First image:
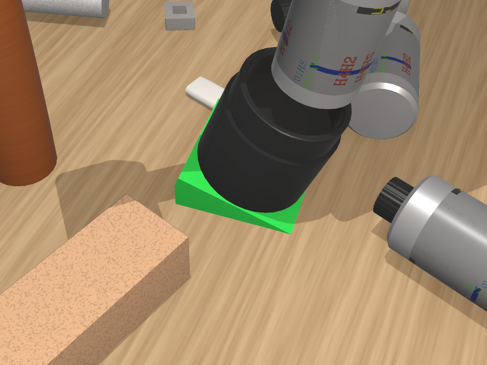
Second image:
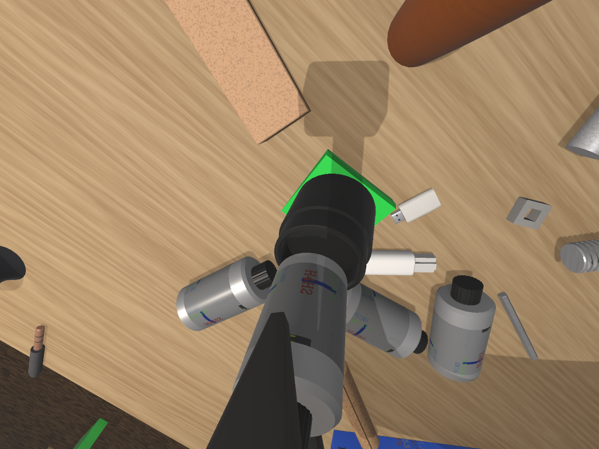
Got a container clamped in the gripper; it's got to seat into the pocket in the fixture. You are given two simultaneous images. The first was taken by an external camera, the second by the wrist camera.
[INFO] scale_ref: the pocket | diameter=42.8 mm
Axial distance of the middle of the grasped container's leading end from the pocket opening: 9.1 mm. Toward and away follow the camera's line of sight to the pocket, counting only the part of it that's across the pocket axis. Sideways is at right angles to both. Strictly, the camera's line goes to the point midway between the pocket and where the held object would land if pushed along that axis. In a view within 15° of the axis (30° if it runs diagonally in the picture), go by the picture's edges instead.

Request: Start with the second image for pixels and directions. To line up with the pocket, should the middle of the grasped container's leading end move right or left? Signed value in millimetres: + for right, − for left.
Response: 0.7
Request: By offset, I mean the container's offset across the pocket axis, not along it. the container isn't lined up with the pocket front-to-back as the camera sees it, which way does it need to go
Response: forward, toward the camera
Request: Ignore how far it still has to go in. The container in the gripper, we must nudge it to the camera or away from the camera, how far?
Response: To the camera, 3.3 mm.
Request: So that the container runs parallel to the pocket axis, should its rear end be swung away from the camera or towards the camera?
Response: away
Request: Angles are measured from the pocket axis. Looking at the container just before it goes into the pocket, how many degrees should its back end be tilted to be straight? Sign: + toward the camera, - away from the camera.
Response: -8°
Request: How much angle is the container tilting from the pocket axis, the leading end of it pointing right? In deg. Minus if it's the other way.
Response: -4
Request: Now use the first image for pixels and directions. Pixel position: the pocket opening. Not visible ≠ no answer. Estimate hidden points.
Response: [297, 91]
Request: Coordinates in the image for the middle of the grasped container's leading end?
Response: [314, 79]
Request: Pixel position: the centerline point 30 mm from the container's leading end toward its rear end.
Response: [337, 20]
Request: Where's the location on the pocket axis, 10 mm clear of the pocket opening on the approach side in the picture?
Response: [307, 75]
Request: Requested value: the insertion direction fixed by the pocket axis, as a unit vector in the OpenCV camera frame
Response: [-0.34, 0.55, 0.76]
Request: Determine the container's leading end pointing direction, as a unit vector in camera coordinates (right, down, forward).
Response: [-0.21, 0.62, 0.76]
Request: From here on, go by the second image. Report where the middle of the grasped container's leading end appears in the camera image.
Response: [311, 278]
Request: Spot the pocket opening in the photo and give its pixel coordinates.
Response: [318, 262]
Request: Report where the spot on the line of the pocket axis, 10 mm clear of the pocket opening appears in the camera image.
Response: [313, 276]
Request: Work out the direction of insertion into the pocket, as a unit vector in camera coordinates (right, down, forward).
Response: [0.27, -0.59, 0.76]
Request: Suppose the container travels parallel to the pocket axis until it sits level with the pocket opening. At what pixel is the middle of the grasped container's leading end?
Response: [315, 266]
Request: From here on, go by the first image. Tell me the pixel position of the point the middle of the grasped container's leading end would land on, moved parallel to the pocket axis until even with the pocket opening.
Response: [304, 94]
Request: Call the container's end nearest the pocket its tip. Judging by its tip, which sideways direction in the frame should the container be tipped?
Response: Left
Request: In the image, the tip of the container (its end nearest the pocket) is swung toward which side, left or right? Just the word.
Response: right
